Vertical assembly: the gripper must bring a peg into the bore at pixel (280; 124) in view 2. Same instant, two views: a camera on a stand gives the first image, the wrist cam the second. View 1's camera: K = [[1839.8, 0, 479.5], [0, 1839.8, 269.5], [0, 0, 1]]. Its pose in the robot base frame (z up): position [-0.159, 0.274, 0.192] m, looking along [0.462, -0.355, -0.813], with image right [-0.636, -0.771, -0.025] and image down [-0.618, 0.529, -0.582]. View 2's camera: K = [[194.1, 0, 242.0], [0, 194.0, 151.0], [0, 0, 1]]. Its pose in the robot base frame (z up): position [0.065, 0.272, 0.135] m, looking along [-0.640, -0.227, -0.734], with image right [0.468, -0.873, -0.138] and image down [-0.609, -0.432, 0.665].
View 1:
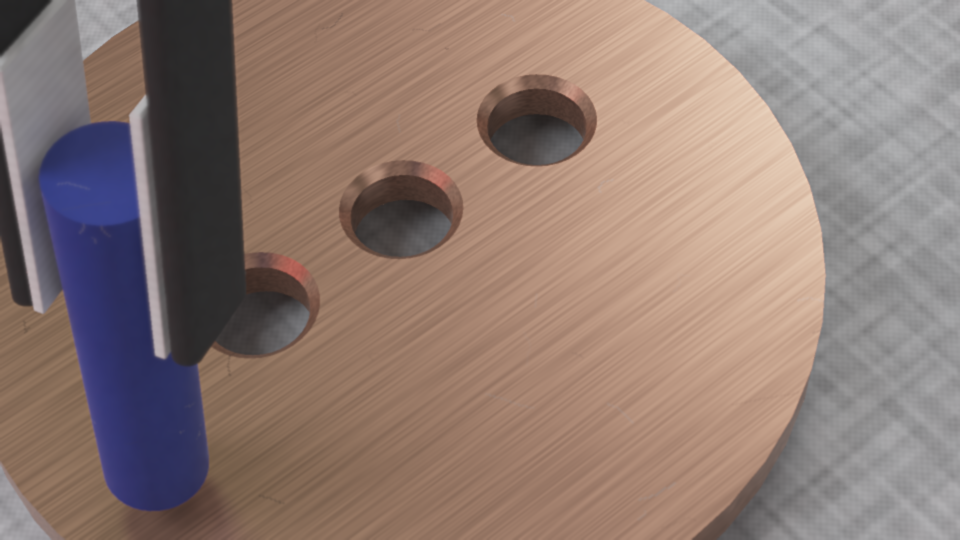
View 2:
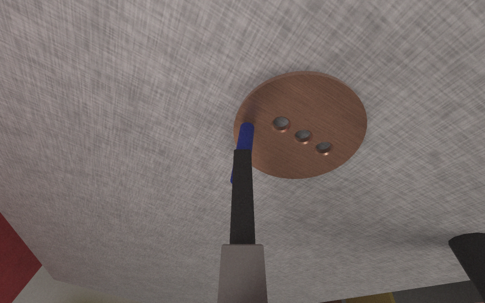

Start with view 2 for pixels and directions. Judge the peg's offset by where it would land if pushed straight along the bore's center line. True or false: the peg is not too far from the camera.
False

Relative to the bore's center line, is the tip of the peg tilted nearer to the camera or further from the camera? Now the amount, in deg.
Nearer, 4.6°

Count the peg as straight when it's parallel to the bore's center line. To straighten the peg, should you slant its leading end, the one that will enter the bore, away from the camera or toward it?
away

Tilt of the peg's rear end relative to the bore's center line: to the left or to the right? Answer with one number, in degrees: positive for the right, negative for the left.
1.6
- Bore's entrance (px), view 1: (255, 304)
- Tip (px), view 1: (156, 464)
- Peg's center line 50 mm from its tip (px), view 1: (117, 237)
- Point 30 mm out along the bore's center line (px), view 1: (226, 172)
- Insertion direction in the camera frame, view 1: [0.03, 0.58, 0.81]
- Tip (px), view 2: (247, 127)
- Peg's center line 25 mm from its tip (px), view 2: (244, 146)
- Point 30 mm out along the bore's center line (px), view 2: (281, 145)
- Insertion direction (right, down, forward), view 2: [0.14, -0.67, 0.73]
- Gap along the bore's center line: 7 mm
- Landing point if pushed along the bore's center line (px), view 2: (248, 124)
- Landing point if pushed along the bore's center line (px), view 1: (164, 489)

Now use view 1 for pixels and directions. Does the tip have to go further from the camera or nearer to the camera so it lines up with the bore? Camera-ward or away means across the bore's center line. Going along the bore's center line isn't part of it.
Further
